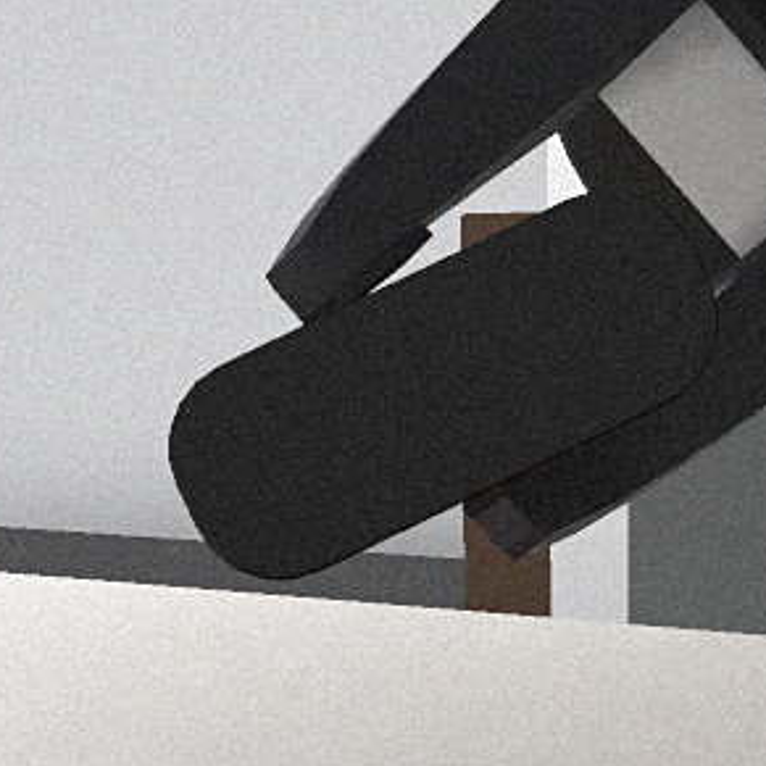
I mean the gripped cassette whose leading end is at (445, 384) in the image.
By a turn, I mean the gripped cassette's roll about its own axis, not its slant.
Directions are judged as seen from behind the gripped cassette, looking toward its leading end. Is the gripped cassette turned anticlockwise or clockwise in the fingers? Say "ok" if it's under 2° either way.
anticlockwise
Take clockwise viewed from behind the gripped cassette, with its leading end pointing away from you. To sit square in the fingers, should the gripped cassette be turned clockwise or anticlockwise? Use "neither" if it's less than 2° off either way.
clockwise
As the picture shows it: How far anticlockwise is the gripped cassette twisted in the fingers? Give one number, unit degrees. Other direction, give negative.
-16
